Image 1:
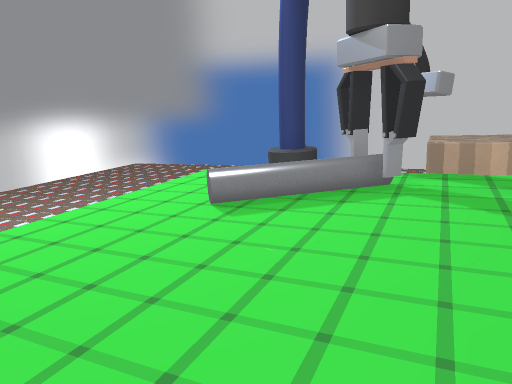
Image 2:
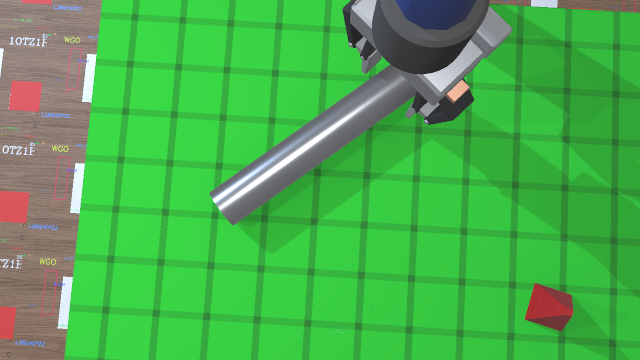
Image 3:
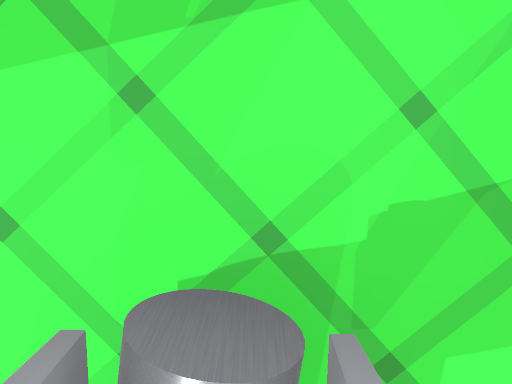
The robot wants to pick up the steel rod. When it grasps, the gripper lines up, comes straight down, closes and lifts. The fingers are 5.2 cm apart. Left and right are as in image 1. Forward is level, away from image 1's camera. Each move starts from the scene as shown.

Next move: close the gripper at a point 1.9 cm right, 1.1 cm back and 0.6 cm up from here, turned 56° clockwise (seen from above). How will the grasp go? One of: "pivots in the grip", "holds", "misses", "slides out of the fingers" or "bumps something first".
slides out of the fingers

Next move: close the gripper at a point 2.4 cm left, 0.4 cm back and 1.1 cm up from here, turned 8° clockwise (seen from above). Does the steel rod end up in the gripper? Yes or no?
No

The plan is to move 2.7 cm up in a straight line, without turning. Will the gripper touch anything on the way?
No

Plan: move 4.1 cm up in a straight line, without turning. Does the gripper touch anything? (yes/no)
no
